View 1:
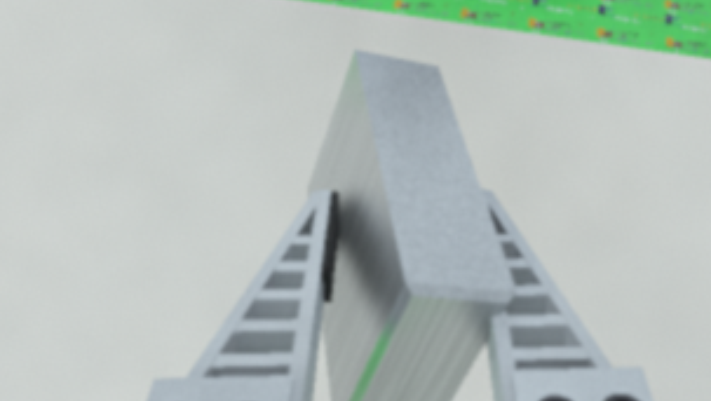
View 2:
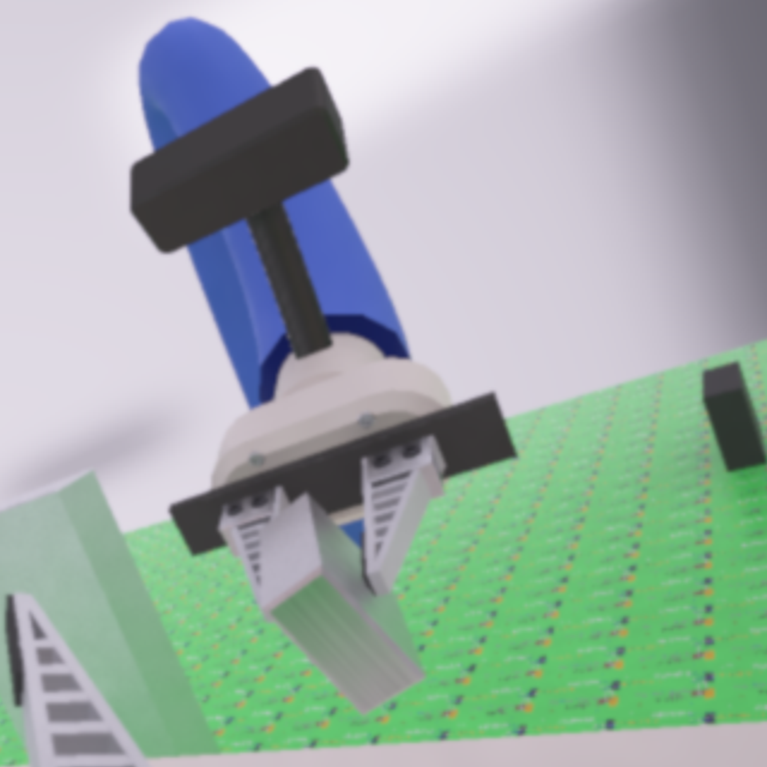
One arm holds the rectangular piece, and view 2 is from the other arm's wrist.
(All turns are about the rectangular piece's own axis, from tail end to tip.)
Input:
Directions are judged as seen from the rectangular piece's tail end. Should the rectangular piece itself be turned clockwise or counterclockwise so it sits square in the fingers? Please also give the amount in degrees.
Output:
19 degrees counterclockwise
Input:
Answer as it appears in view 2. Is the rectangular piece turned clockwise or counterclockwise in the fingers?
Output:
counterclockwise
